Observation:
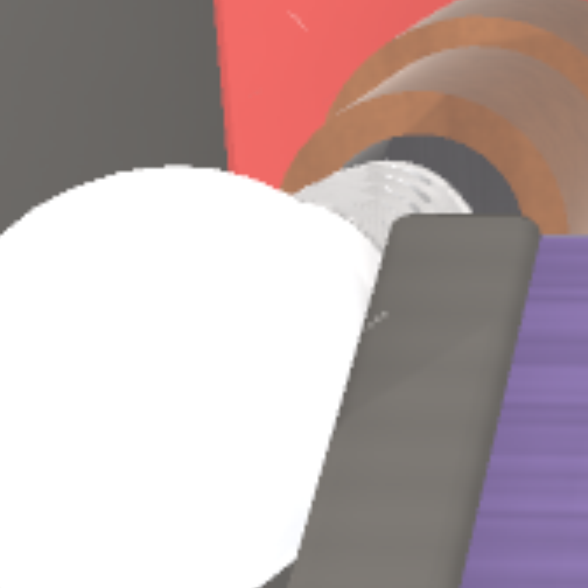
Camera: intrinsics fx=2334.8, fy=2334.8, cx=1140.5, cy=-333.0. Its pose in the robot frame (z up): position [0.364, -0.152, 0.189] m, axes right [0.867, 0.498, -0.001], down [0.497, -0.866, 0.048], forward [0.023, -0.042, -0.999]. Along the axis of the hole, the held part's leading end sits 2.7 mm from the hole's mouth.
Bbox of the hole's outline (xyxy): [315, 134, 525, 341]
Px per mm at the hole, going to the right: 16.4

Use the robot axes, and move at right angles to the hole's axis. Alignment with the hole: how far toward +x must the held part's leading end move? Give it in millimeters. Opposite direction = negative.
+1
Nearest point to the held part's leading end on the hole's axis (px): (406, 251)
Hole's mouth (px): (420, 238)
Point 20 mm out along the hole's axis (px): (302, 349)
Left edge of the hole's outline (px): (315, 238)
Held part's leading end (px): (394, 254)

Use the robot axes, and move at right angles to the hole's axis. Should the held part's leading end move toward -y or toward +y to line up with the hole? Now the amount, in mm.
+y, 1 mm
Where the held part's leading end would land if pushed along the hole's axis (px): (408, 241)
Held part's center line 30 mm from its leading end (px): (104, 420)

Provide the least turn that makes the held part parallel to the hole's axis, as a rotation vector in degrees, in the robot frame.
[-2, 8, 0]

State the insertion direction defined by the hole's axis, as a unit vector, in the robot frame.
[0.00, 0.00, -1.00]

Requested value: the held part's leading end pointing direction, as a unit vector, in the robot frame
[0.14, 0.04, -0.99]
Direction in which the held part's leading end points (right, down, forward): [0.14, -0.01, 0.99]

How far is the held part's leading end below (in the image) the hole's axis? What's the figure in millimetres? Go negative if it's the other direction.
0

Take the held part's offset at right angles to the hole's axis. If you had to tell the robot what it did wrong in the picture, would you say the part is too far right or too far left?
I'd say it's too far left.

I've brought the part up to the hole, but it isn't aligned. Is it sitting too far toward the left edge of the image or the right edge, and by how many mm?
The left edge, 1 mm

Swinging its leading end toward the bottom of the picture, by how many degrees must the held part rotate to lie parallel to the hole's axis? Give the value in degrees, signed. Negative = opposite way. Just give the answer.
-2

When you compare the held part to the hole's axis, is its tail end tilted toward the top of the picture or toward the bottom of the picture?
Up
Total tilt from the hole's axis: 8 deg
